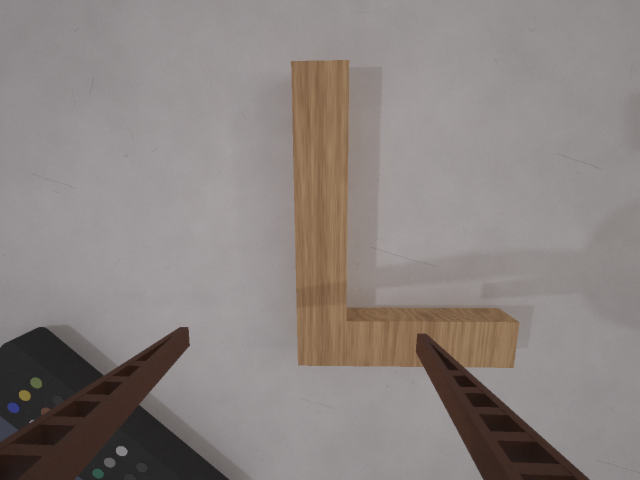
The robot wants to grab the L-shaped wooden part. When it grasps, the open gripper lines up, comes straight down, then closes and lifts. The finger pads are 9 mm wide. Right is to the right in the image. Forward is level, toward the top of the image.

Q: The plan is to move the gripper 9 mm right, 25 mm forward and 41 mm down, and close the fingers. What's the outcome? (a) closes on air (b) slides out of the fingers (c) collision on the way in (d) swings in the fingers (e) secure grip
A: e

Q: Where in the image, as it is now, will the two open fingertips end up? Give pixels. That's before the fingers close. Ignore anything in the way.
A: (235, 259) and (412, 262)

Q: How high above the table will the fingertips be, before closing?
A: 8 mm

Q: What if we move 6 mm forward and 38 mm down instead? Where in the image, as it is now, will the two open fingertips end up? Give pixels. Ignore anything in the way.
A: (220, 292) and (395, 297)

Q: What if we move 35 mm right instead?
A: (269, 337) and (499, 343)

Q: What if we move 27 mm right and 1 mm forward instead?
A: (250, 336) and (480, 342)
